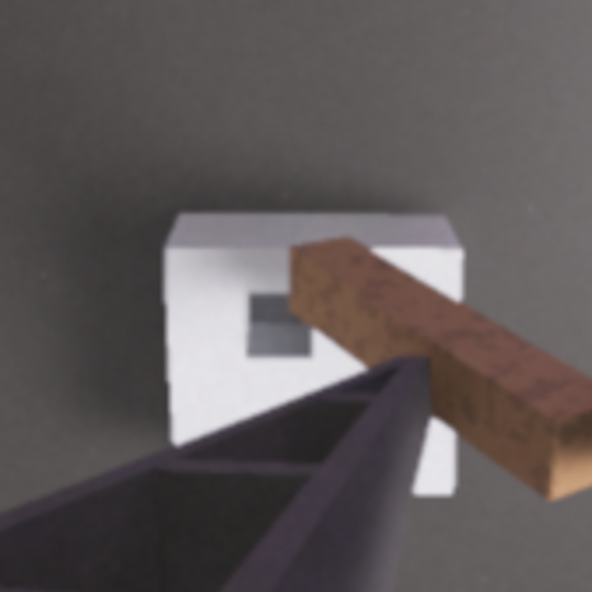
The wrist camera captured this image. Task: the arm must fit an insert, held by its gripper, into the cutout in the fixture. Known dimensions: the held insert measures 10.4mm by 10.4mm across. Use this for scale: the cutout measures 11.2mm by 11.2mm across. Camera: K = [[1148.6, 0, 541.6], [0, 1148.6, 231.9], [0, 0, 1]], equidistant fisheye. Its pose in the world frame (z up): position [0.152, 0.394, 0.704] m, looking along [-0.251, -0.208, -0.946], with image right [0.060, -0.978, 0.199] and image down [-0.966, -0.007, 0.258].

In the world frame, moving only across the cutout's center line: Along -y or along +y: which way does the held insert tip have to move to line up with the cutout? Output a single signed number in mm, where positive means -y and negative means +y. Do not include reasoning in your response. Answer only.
-6.1

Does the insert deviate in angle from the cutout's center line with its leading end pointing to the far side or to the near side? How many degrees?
near side, 4 deg

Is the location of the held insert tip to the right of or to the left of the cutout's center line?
right

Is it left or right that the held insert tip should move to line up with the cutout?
left

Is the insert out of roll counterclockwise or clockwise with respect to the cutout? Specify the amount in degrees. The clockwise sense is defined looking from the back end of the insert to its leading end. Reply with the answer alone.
counterclockwise, 1 deg

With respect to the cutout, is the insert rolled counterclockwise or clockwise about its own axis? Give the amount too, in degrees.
counterclockwise, 1 deg

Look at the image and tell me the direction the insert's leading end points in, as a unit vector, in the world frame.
[0.07, 0.47, -0.88]

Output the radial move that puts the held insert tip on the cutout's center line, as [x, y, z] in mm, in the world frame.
[-10.1, 6.1, 0.0]

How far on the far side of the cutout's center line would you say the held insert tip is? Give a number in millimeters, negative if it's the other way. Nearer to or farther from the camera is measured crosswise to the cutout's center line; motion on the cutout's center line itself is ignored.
-10.2

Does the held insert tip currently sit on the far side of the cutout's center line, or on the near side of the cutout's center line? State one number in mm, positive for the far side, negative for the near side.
-10.2

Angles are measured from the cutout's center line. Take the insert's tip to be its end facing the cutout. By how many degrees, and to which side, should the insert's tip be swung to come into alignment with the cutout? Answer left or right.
28 degrees, right

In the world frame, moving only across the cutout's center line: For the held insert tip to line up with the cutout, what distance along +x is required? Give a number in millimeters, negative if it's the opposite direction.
-10.1

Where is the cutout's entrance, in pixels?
[278, 326]

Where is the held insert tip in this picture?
[317, 272]

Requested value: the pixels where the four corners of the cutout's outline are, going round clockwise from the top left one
[243, 292], [313, 292], [313, 358], [244, 358]

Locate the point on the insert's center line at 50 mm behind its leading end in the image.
[519, 405]

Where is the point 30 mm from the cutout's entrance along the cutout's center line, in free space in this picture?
[275, 400]

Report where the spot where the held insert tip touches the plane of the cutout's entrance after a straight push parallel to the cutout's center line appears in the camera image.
[317, 265]

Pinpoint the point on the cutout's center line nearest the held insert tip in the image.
[278, 334]
